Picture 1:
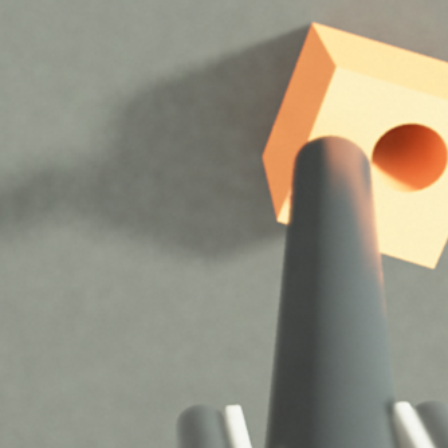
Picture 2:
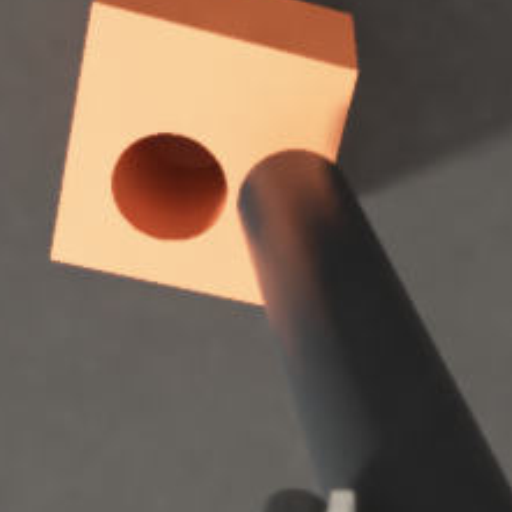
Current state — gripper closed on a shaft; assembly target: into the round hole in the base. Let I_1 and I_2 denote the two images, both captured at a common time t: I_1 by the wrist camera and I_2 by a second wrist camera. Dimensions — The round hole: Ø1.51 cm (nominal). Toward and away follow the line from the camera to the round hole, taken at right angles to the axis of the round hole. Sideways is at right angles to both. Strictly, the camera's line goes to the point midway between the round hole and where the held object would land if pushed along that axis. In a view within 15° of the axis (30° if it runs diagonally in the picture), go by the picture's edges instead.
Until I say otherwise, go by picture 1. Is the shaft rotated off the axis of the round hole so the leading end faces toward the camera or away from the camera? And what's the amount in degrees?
5° away

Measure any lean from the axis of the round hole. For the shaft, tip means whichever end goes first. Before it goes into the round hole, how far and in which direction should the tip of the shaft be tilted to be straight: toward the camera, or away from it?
5° toward the camera
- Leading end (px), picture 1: (331,170)
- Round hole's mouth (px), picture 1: (409,157)
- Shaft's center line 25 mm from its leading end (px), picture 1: (331,229)
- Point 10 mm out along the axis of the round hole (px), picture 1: (422,179)
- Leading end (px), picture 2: (294,204)
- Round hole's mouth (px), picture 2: (169,188)
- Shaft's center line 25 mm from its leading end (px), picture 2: (327,284)
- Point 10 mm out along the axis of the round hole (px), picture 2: (161,215)
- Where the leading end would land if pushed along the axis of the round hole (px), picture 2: (295,184)
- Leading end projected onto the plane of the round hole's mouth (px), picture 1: (325,155)
